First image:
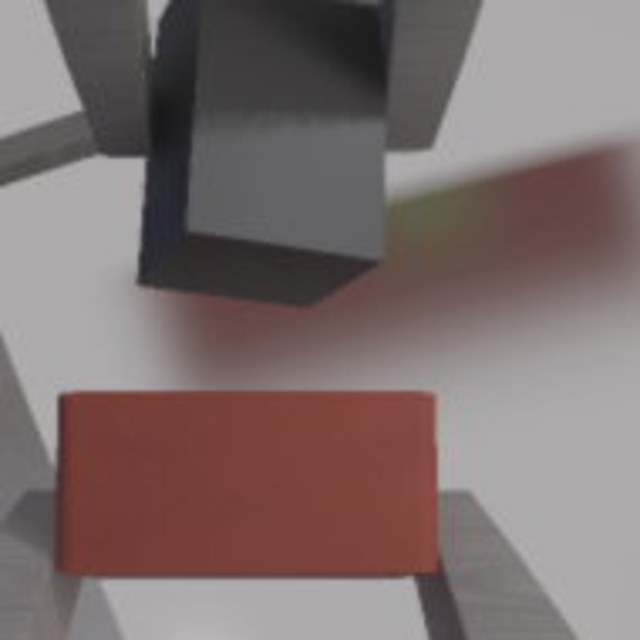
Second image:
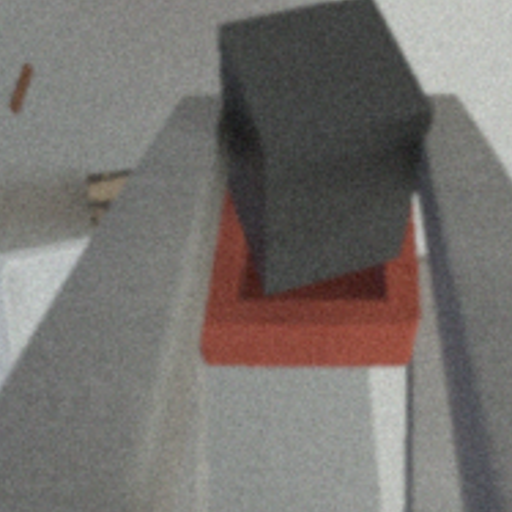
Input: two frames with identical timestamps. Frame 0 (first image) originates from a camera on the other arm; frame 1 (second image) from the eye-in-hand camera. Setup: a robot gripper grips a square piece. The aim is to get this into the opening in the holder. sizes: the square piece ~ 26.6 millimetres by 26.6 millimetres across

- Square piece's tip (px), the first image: [253, 273]
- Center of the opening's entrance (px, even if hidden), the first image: [255, 417]
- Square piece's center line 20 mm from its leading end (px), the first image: [260, 140]
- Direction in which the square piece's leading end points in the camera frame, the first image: [-0.04, 1.00, -0.07]
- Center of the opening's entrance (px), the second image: [311, 235]
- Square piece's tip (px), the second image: [310, 219]
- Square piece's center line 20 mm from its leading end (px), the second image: [315, 157]
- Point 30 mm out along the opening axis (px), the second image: [311, 153]
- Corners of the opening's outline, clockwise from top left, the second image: [243, 176], [379, 177], [384, 299], [237, 298]
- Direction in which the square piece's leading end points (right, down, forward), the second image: [-0.06, 0.61, 0.79]
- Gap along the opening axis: 18.7 mm
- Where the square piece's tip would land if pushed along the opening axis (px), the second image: [309, 266]
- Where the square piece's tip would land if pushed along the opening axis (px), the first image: [253, 408]
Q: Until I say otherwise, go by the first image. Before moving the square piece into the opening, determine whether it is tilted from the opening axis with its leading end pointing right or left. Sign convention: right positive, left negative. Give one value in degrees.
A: -2
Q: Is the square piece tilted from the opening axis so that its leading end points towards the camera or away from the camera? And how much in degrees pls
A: 1 deg towards
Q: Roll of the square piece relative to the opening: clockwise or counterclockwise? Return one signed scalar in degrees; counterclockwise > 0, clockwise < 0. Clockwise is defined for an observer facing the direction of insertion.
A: +19
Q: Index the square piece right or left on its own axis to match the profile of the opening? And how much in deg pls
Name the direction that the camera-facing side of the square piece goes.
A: 19 deg left
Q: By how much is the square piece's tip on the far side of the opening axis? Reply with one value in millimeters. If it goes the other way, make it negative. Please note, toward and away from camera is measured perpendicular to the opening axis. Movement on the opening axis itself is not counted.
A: -7.4
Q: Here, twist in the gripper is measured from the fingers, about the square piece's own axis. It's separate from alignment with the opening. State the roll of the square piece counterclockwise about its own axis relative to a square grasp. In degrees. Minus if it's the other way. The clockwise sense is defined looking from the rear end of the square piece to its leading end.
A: +19
